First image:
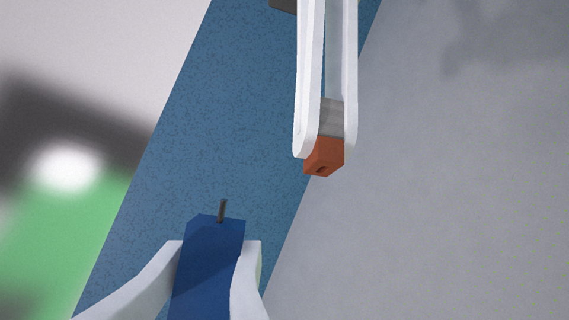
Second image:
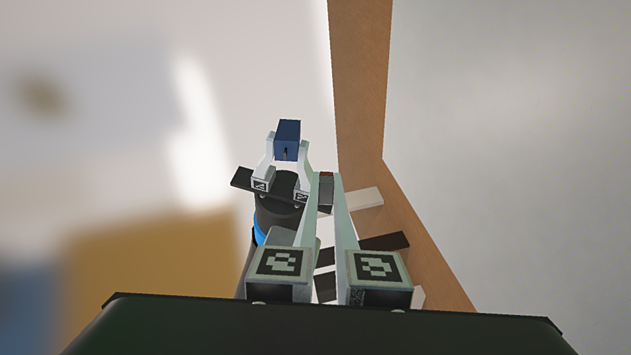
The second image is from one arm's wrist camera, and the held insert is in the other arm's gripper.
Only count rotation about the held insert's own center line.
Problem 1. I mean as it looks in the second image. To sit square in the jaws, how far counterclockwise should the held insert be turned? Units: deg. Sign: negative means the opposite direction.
-9
